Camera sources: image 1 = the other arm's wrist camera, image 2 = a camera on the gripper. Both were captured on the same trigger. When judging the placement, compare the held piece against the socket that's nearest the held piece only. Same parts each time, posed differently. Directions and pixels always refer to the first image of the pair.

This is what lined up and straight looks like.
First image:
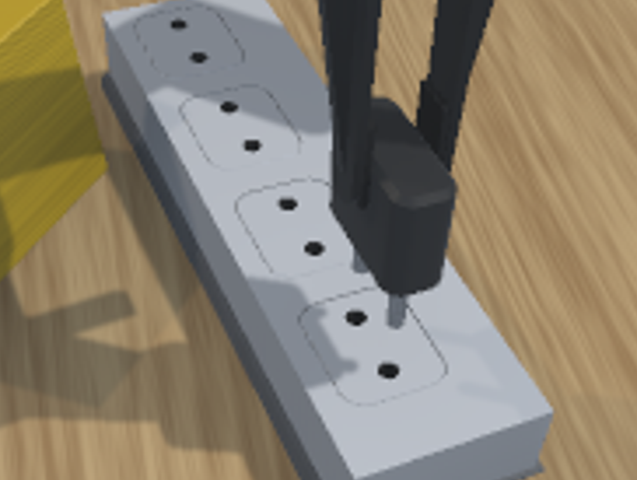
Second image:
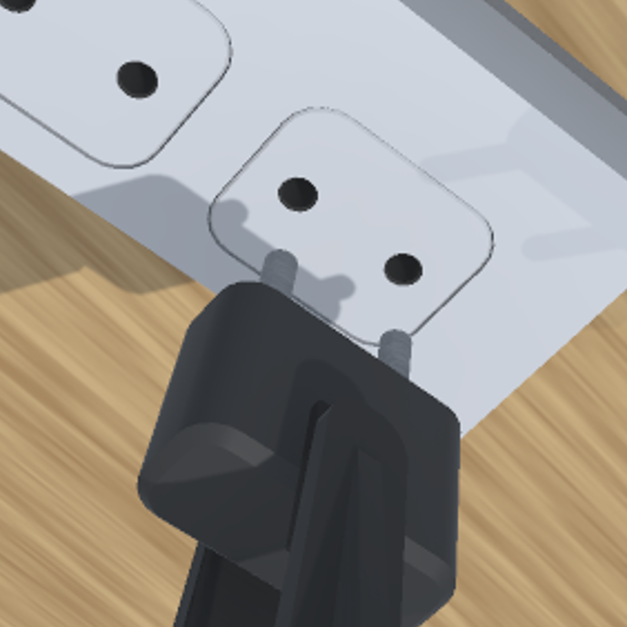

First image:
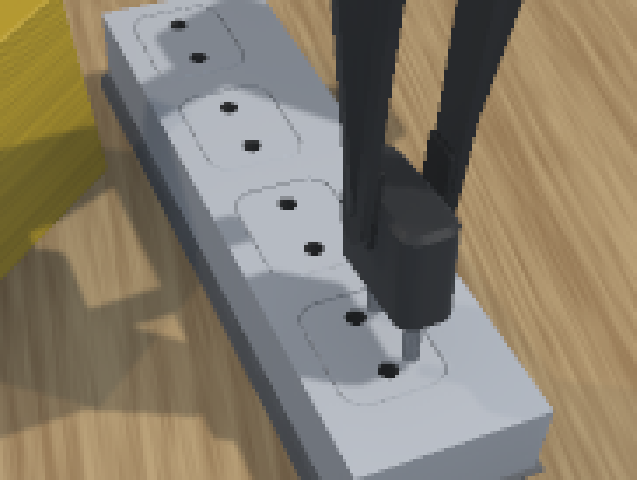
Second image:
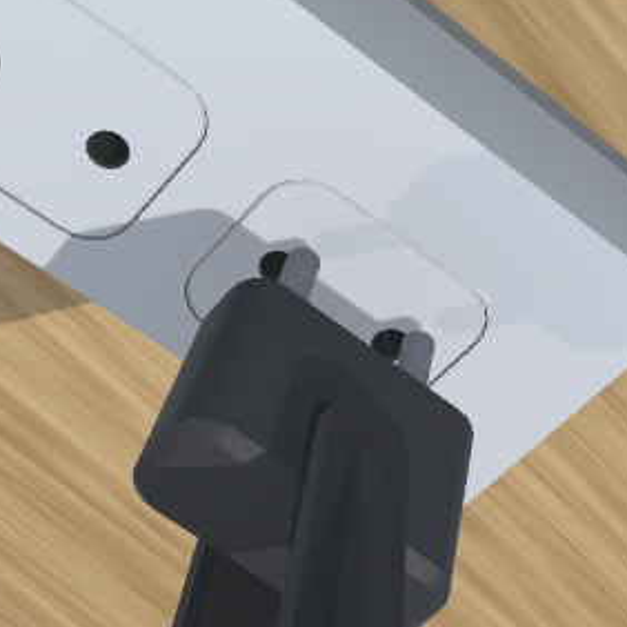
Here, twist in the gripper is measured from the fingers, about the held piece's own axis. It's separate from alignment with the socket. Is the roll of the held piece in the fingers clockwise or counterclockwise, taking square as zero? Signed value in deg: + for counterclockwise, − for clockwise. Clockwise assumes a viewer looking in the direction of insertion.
1
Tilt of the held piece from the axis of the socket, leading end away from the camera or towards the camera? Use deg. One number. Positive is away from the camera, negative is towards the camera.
-2
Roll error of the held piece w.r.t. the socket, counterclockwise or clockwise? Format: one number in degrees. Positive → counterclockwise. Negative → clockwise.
1
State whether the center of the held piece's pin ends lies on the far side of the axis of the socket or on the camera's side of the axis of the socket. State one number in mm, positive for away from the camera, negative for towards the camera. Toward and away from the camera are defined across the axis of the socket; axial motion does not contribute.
1.9
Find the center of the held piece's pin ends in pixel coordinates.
x=392, y=332
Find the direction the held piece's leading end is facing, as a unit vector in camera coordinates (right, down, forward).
[0.00, 0.65, 0.76]

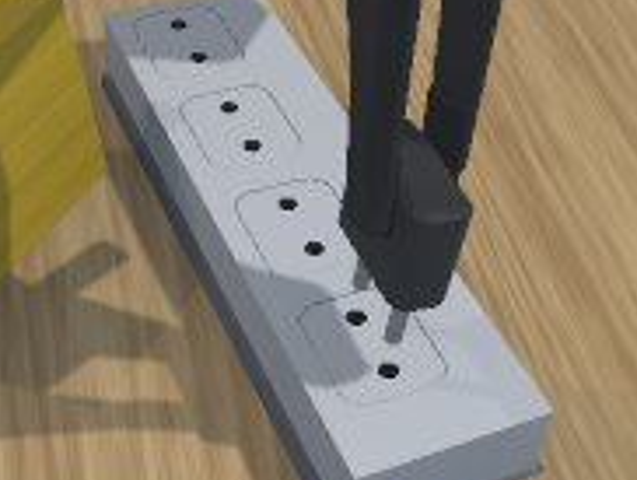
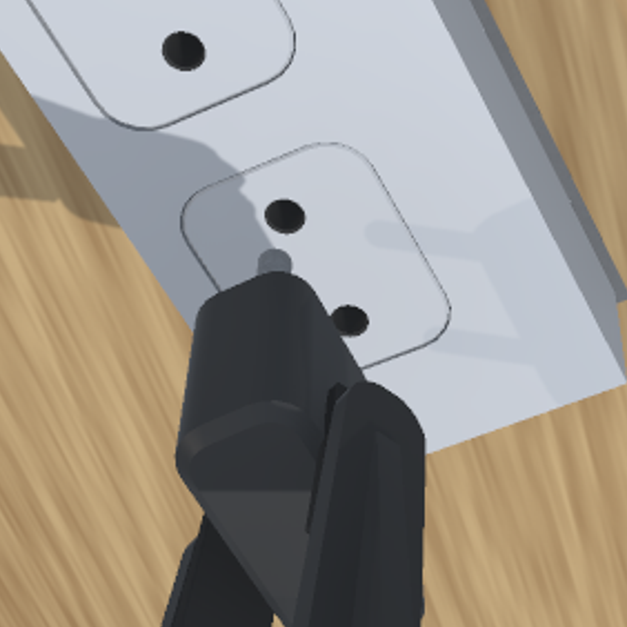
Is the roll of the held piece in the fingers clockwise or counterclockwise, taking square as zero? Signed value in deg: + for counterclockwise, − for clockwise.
-26
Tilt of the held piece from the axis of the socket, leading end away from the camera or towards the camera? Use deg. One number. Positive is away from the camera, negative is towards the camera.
-4
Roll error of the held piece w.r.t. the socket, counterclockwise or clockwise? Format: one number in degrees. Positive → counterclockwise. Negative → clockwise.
-1
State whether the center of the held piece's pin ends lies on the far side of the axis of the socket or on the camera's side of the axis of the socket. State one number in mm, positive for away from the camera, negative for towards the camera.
0.0
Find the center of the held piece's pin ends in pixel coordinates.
x=375, y=312
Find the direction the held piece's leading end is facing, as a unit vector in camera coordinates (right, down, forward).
[-0.17, 0.64, 0.75]

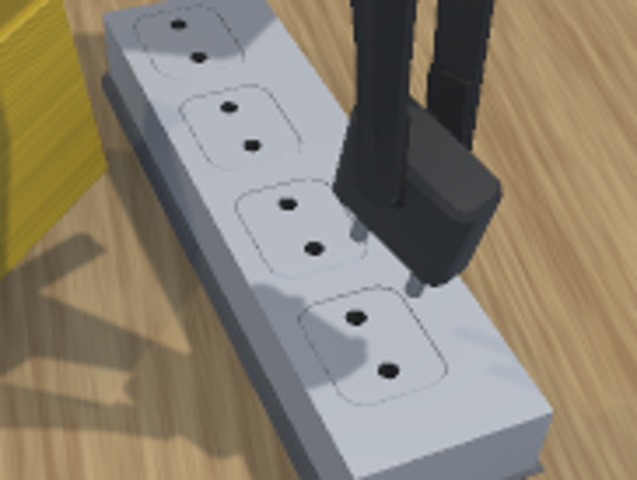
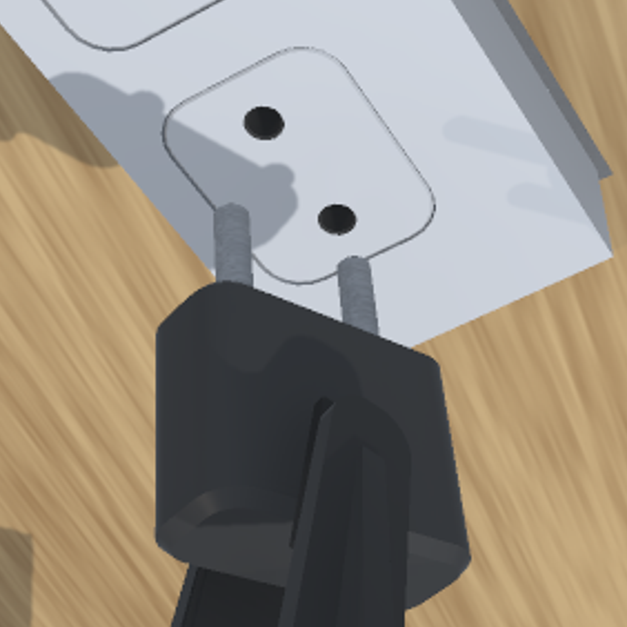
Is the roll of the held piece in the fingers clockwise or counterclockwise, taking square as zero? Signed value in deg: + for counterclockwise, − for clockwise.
1
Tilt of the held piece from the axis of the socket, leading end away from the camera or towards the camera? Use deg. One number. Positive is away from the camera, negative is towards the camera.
14
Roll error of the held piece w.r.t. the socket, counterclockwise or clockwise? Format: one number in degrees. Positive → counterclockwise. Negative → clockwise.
20
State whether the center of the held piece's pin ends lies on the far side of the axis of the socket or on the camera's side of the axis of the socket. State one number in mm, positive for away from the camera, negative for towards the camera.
5.2
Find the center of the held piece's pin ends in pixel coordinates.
x=385, y=263
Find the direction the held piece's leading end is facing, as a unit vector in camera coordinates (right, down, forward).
[-0.16, 0.39, 0.91]
